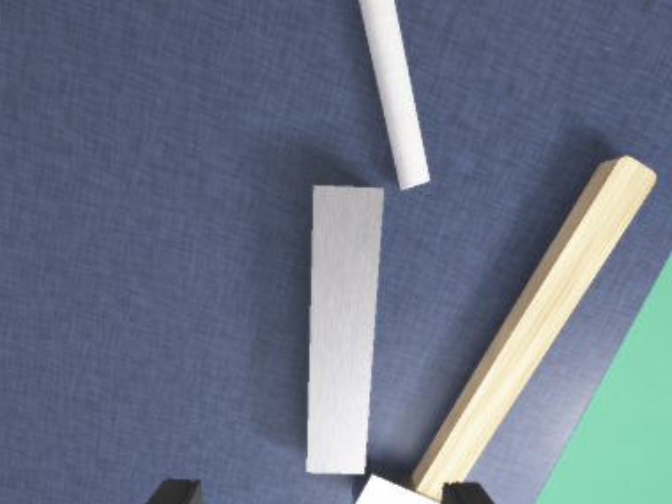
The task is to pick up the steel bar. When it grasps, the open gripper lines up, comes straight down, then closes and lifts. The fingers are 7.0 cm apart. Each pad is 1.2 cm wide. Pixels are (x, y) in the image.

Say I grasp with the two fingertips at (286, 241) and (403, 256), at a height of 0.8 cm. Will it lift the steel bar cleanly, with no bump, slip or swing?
No
